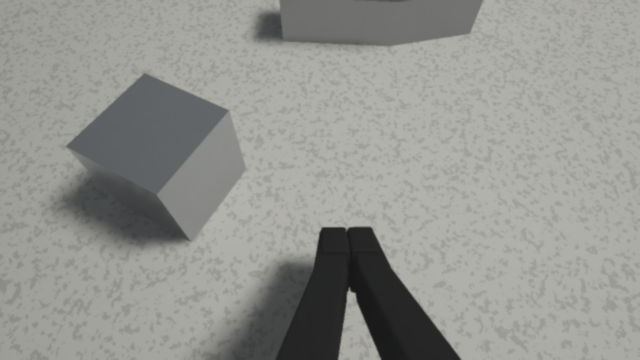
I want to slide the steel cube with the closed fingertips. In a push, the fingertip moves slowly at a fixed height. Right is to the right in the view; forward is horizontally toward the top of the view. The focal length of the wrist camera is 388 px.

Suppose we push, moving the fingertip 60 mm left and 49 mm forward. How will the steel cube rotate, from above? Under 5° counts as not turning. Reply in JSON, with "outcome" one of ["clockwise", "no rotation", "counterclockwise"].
{"outcome": "counterclockwise"}
